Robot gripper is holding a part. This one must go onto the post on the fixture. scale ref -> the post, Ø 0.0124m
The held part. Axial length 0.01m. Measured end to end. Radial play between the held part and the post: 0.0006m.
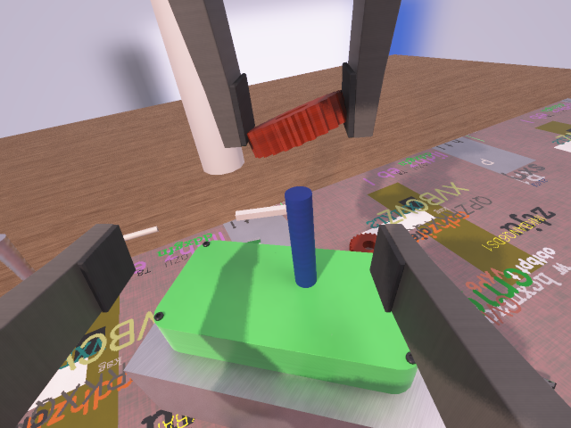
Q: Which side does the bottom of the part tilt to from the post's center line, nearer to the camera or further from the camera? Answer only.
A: Nearer

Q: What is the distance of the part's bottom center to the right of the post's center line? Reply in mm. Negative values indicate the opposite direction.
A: 3

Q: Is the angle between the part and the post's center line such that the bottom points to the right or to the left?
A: Right
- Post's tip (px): (298, 193)
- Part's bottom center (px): (300, 136)
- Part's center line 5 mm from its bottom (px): (295, 123)
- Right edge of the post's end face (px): (312, 192)
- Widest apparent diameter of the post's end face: 28 px
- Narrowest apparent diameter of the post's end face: 15 px
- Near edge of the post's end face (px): (298, 201)
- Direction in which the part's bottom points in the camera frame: [0.39, 0.85, 0.36]
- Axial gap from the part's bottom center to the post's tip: 26 mm
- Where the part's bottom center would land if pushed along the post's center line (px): (305, 193)
